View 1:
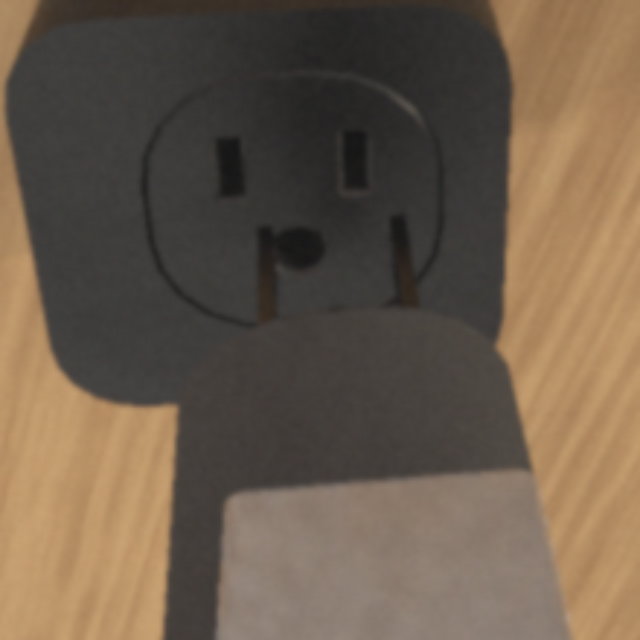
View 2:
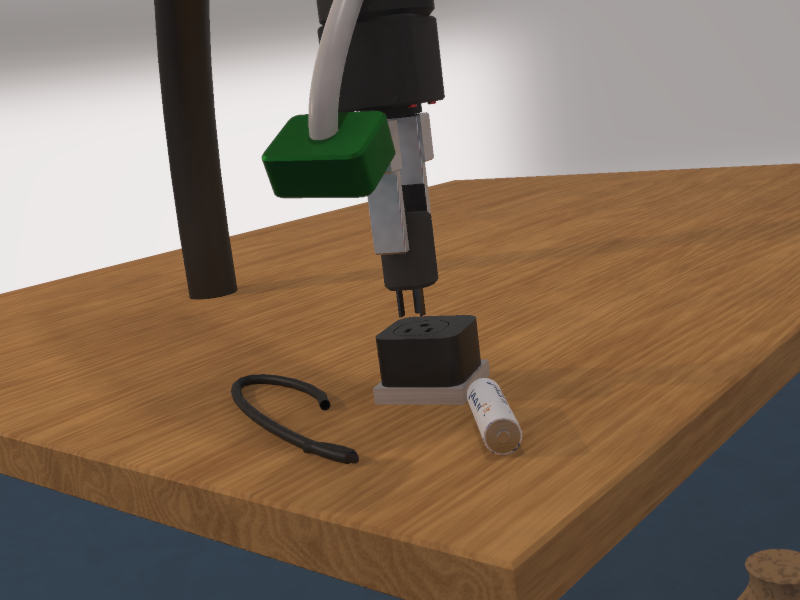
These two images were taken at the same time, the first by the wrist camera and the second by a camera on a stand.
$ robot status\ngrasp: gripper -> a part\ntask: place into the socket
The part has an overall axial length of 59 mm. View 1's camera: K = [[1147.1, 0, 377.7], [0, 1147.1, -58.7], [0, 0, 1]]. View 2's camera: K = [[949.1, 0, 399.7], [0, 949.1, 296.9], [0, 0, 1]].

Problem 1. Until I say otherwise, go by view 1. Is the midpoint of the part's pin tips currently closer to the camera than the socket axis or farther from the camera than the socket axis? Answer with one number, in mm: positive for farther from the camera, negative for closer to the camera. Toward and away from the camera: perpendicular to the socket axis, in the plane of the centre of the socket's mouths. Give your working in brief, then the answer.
View 1: tip at (335, 278), socket at (295, 207)
View 2: tip at (415, 314), socket at (421, 327)
Let g be the gap along the axis, d the offset away from view 1's camera, and s the offset to the right in view 1
s ≈ 3.8 mm
In view 1 it looks 7.0 mm out along the axis: 0.63 g + 0.78 d - 0.02 s = 7.0
In view 2 it looks 8.1 mm out along the axis: 0.97 g + 0.22 d + 0.09 s = 8.1
Solving: g = 7.3 mm, d = 3.2 mm
=> 3.2

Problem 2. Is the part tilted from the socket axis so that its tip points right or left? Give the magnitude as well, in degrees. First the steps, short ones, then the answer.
Tip at (335, 278)
20 mm back along its center line: (349, 458)
If it were straight, that would be at (342, 446)
The difference has a component of 7.2 px right
At about 11.91 px/mm, that's 7.2 / 11.91 = 0.6 mm
Its tail end leans asin(0.6 / 20) = 2° that way, so its tip points left
=> left, 2°

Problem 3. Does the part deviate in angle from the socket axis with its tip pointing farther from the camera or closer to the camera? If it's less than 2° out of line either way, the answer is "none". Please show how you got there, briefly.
If it were straight, the part would be seen about 42° from end-on
It's seen about 47° from end-on
Its tail end leans 47 - 42 = 5° farther from the camera, so its tip points closer to the camera
=> closer

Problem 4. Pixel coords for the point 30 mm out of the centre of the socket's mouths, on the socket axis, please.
(295, 448)

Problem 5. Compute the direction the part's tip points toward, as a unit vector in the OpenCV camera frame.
[-0.10, -0.51, 0.86]

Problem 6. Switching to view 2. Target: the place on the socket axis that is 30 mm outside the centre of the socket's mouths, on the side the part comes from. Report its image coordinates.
(414, 277)

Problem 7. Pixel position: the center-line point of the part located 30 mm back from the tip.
(409, 263)

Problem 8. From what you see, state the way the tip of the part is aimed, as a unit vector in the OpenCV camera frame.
[0.12, 0.99, 0.12]

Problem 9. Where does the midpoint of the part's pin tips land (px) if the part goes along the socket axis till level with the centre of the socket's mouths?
(417, 326)

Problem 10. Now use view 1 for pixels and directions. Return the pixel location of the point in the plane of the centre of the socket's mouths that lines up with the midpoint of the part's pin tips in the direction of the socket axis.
(332, 231)

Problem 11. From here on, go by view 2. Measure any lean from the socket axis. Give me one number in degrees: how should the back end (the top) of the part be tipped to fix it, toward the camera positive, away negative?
+5°

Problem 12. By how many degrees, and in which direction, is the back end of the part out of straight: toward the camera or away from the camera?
5°, away from the camera
